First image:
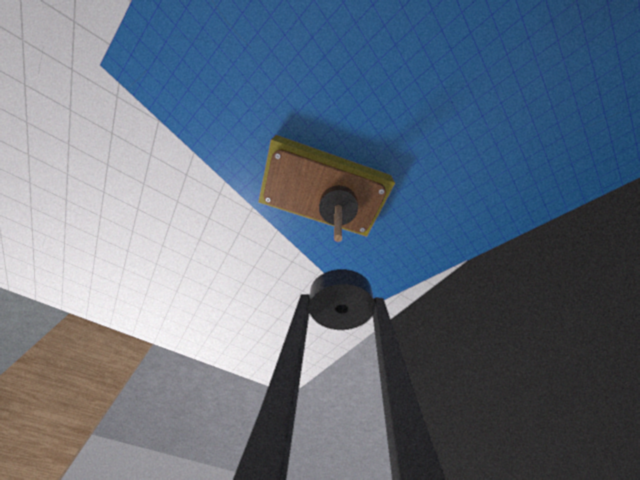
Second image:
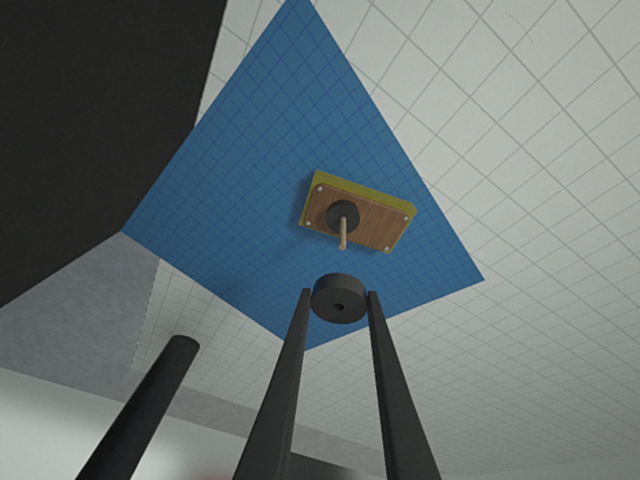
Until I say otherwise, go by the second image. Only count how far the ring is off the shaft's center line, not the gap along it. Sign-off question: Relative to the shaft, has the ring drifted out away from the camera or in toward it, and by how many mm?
In toward the camera, 2.3 mm
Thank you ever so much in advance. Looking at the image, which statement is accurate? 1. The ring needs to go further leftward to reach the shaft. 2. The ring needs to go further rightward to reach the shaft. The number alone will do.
2
